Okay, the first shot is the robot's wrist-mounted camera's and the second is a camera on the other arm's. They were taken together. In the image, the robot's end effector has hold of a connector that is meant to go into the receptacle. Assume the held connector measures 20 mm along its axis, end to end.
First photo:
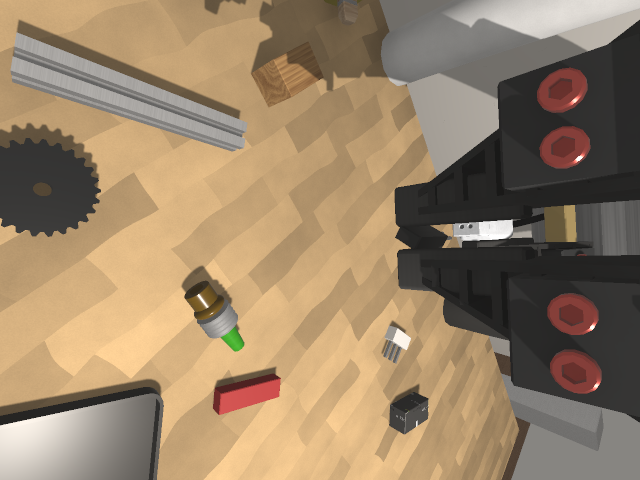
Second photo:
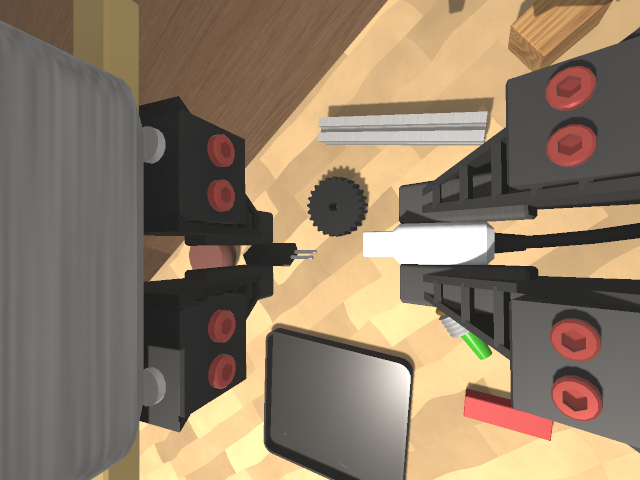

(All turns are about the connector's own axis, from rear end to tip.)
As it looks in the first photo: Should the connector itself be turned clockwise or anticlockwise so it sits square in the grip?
anticlockwise

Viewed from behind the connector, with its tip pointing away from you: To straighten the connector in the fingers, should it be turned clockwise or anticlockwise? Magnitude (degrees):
anticlockwise, 32 degrees

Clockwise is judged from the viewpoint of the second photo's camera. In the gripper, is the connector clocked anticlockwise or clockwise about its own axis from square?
anticlockwise

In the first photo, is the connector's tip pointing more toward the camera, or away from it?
away

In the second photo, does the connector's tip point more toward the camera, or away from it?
toward
